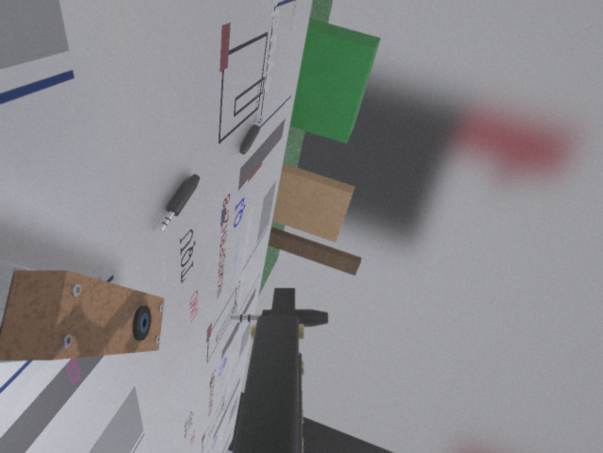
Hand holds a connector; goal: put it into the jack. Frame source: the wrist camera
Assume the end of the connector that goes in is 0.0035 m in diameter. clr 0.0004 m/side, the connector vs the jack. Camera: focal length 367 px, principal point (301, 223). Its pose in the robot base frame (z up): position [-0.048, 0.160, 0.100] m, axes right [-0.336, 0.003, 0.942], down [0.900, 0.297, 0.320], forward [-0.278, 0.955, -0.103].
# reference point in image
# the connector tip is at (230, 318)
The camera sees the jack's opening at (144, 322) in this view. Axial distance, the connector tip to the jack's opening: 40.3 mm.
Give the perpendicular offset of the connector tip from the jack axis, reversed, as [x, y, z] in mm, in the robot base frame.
[1.9, 4.1, 0.7]

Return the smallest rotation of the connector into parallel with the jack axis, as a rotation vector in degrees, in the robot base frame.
[3, 1, 1]

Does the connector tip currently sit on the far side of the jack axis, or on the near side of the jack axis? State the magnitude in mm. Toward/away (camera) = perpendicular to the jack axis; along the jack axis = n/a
Near side, 4.1 mm

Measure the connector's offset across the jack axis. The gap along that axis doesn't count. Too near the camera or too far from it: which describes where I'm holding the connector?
Too near the camera.

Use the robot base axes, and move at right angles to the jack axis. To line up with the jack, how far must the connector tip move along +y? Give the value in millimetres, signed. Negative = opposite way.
4.1

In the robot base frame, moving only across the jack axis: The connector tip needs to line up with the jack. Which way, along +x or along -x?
+x

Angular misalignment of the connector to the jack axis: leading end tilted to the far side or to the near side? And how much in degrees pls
Near side, 3 degrees
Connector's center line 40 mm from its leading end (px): (319, 317)
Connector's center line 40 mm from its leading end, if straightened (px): (320, 318)
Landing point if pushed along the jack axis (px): (141, 317)
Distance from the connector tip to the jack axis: 4.6 mm
